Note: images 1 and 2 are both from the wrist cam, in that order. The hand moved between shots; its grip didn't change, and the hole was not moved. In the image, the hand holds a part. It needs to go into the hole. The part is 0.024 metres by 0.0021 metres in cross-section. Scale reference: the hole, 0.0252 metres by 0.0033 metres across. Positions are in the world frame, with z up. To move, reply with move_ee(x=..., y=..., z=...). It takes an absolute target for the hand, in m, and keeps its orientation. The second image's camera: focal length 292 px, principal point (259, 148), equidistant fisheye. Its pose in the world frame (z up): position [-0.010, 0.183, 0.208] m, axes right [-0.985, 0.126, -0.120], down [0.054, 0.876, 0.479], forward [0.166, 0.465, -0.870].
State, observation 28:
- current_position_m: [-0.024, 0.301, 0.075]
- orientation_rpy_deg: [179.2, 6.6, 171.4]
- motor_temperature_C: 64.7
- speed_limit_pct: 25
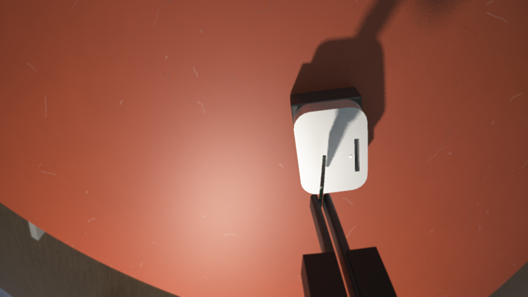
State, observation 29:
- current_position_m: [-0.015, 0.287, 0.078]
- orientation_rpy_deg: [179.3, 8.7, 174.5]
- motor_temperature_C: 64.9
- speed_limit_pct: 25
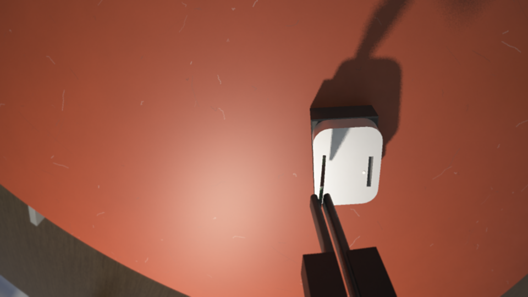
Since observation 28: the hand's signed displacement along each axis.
[0.009, -0.014, 0.003]
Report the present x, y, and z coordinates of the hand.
[-0.015, 0.287, 0.078]
